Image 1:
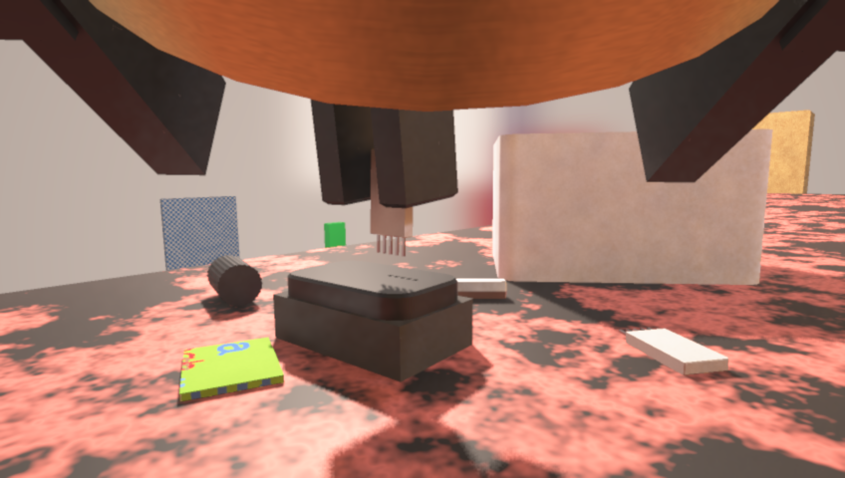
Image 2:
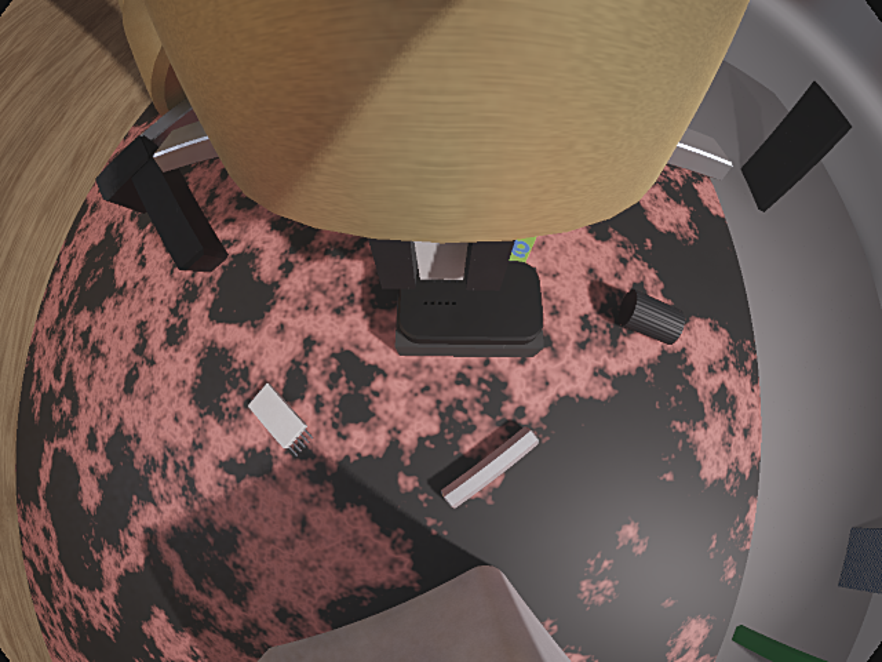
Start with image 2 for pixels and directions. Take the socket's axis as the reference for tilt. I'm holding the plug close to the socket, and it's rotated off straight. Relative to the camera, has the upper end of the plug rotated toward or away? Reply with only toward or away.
toward

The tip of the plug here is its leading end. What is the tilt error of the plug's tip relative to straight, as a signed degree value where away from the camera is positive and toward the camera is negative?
+2°

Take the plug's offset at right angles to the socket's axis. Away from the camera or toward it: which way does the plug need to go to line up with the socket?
toward

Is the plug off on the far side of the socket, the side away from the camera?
Yes

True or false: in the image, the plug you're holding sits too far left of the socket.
False

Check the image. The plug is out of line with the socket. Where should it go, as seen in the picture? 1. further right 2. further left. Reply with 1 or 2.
2

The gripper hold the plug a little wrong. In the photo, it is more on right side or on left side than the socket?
Right side
